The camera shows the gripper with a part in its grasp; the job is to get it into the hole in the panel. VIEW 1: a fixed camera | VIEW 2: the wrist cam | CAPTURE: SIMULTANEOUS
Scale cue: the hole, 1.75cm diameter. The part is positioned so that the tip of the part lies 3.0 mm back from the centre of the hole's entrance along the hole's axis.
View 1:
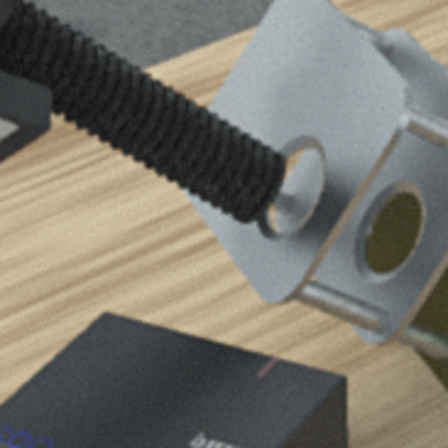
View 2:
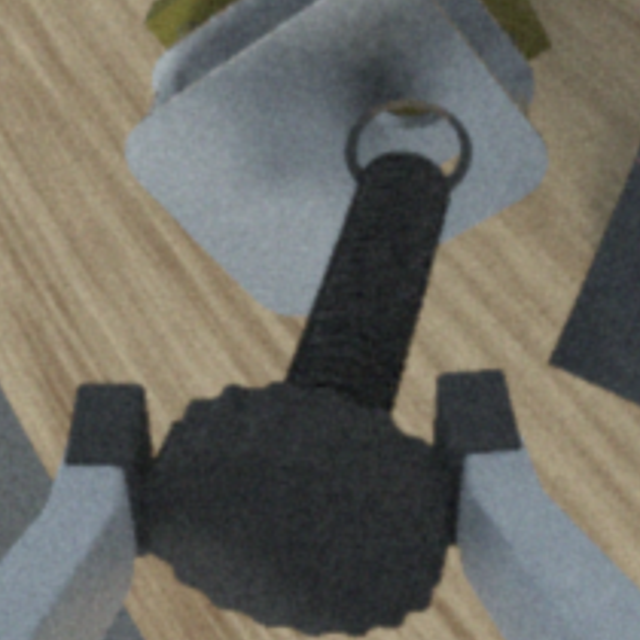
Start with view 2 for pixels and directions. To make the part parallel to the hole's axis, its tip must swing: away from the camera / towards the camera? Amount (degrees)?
away, 2°
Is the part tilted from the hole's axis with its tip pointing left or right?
right
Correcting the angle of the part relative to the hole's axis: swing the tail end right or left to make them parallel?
right
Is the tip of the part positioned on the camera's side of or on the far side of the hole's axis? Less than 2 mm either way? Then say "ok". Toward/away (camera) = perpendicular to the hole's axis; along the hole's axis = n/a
far side
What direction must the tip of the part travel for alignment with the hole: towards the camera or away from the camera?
towards
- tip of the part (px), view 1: [263, 190]
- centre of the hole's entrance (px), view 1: [290, 187]
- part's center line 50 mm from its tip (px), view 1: [44, 59]
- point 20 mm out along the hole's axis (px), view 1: [206, 150]
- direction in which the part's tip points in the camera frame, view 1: [0.73, 0.45, 0.51]
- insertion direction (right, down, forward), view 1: [0.70, 0.32, 0.63]
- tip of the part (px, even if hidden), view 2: [406, 186]
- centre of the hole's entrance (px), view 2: [408, 154]
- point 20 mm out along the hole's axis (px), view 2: [408, 225]
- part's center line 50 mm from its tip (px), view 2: [336, 401]
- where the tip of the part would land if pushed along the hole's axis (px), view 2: [406, 176]
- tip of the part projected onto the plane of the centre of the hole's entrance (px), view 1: [275, 195]
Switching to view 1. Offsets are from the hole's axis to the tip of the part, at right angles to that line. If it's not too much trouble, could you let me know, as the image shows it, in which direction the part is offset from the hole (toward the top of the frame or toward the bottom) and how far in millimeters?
Toward the bottom of the frame, 2.5 mm
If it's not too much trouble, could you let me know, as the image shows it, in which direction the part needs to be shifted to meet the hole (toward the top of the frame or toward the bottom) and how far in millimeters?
Toward the top of the frame, 2.5 mm
